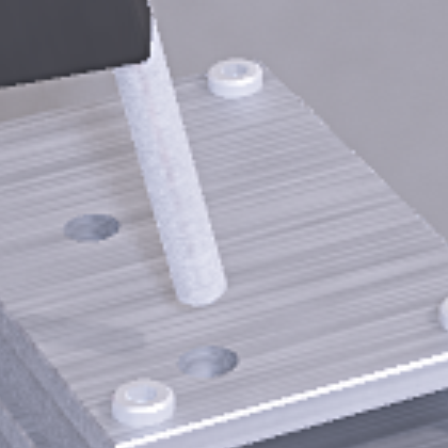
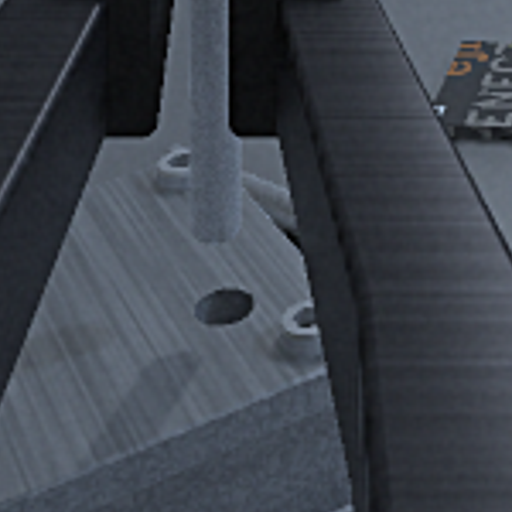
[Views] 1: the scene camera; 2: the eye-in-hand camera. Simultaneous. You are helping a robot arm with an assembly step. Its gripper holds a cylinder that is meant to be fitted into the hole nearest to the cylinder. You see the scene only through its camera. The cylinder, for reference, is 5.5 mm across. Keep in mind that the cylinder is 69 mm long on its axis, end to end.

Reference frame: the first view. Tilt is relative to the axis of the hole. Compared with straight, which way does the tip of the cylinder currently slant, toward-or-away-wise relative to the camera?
Away from the camera
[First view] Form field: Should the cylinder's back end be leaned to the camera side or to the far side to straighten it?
The back end should be leaned 7° to the far side.
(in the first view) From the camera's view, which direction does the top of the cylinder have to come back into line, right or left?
Right
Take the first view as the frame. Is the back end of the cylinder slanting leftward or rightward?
It slants leftward.
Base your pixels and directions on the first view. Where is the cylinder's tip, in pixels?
(203, 294)
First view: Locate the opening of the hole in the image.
(208, 361)
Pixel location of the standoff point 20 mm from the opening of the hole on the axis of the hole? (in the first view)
(196, 198)
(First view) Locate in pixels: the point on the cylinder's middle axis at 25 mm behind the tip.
(150, 106)
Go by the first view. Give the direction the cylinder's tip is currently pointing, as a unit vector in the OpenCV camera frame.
[0.22, 0.81, 0.54]
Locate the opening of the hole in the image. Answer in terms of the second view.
(224, 307)
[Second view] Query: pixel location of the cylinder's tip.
(214, 232)
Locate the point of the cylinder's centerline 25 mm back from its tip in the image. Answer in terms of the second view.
(214, 22)
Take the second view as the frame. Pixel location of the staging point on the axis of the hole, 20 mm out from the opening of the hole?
(201, 127)
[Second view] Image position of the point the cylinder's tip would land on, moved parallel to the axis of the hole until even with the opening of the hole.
(224, 307)
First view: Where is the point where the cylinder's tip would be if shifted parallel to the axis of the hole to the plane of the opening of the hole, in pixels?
(208, 361)
